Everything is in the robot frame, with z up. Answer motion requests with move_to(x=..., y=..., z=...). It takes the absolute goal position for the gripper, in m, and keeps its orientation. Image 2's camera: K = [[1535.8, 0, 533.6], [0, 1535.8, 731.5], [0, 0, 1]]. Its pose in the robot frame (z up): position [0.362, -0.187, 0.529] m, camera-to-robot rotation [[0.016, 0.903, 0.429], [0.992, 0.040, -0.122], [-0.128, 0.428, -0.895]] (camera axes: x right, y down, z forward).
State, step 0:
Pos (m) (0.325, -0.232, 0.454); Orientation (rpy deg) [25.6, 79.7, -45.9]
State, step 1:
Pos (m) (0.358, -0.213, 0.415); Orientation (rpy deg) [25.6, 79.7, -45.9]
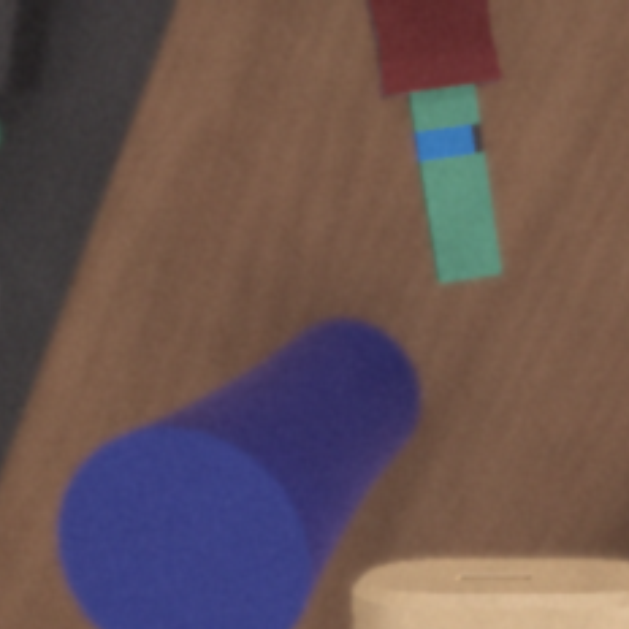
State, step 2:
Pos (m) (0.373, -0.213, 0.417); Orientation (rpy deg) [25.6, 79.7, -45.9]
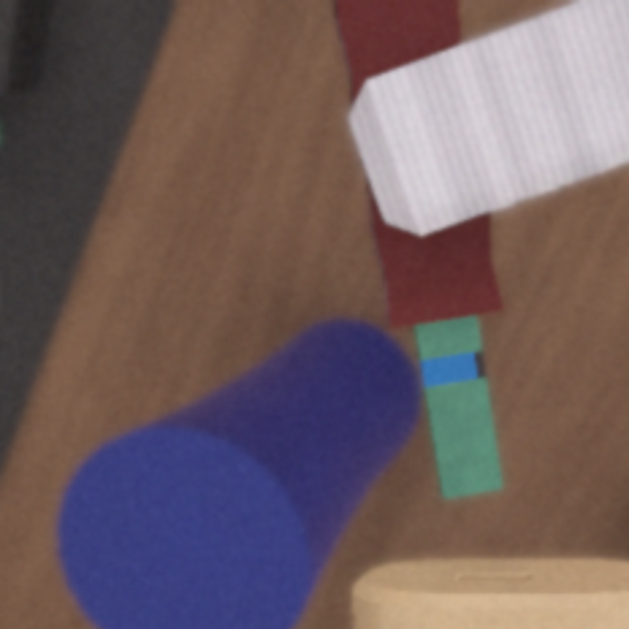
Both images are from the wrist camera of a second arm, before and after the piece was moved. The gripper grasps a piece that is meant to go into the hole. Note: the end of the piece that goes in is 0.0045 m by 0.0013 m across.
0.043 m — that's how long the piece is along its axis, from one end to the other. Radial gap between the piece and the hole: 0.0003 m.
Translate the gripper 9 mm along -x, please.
move_to(x=0.364, y=-0.213, z=0.417)
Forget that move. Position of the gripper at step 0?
(0.325, -0.232, 0.454)
